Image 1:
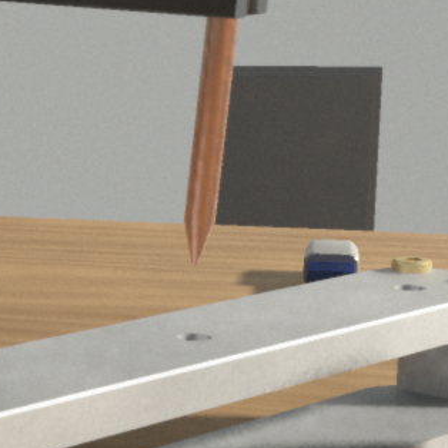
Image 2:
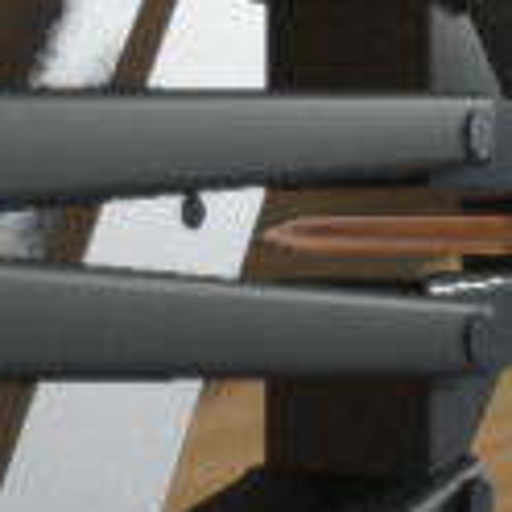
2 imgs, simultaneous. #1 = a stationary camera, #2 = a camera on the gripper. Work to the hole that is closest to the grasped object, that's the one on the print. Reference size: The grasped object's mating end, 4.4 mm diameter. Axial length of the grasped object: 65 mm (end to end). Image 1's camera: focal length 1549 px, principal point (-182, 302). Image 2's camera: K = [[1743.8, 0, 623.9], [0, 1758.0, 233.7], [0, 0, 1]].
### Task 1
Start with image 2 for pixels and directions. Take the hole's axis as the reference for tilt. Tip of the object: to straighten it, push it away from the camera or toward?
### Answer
Away
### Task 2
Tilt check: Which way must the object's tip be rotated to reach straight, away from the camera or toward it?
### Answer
The tip must be rotated 5° away from the camera.
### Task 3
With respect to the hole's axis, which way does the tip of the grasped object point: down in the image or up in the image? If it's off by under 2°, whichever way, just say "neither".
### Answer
neither
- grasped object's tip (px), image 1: (194, 265)
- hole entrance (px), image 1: (194, 337)
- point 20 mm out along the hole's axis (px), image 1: (198, 205)
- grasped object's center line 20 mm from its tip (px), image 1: (209, 130)
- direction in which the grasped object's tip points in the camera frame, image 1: [-0.05, 0.97, 0.25]
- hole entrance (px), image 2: (192, 211)
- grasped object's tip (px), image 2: (262, 234)
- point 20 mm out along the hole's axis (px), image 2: (312, 208)
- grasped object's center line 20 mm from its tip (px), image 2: (396, 234)
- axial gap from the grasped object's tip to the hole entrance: 12 mm
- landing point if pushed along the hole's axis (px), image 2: (195, 235)
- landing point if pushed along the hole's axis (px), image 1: (192, 341)
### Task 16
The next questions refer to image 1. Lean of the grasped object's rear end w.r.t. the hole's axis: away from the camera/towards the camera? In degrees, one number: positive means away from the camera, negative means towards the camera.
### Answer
-2
